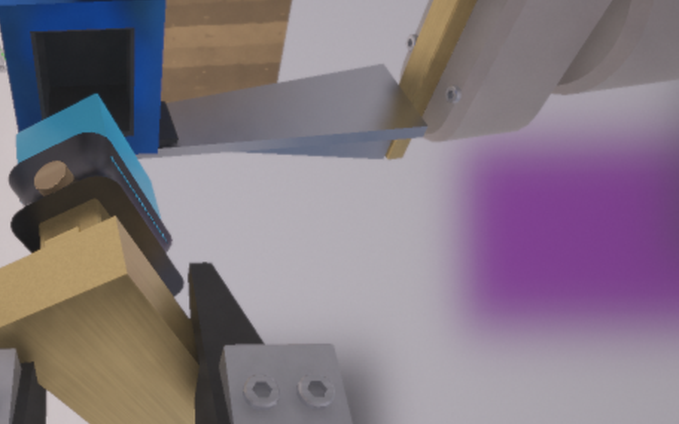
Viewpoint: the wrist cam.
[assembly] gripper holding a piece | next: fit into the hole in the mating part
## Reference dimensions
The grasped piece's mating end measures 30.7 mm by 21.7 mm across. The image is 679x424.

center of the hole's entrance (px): (86, 88)
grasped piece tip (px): (85, 155)
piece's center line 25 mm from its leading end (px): (98, 226)
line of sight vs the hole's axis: 38°
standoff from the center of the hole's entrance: 13.8 mm
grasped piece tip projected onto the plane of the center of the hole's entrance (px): (85, 118)
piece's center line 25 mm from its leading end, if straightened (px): (87, 233)

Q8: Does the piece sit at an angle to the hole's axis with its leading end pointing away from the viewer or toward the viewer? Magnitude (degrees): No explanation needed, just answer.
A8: 5° away

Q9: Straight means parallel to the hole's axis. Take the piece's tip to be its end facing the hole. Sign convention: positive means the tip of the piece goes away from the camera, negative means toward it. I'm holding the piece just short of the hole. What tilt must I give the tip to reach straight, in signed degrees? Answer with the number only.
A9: -5

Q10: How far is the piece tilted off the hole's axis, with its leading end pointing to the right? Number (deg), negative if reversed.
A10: -6

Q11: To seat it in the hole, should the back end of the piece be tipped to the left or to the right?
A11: left

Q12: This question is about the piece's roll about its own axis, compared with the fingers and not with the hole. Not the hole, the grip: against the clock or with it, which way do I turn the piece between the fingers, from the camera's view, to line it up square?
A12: with

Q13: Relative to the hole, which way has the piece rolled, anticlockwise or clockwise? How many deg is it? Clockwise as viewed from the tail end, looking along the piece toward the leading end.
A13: 25° anticlockwise

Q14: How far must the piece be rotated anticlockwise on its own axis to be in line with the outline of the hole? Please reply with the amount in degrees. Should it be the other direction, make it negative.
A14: -25

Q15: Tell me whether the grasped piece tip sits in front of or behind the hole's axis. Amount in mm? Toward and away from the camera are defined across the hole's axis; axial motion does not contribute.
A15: 9.6 mm behind
